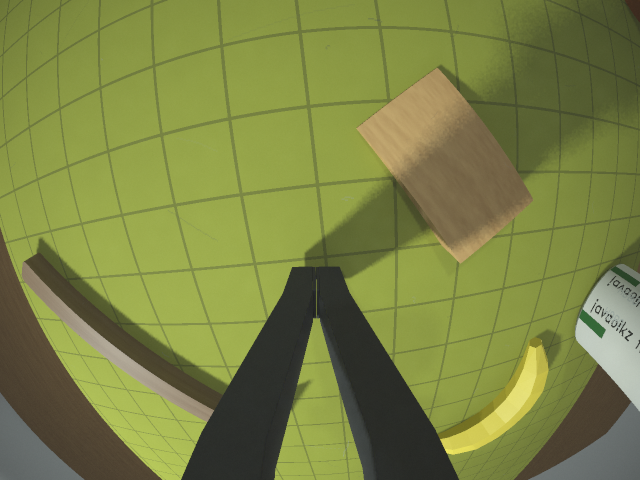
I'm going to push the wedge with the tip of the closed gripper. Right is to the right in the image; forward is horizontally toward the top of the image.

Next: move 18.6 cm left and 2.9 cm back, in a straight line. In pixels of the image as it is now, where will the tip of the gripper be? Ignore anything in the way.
(50, 307)

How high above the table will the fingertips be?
0.6 cm

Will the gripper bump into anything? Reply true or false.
true

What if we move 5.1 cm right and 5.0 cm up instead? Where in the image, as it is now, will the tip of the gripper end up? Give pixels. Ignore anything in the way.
(471, 345)

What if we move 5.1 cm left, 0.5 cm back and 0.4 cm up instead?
(205, 292)
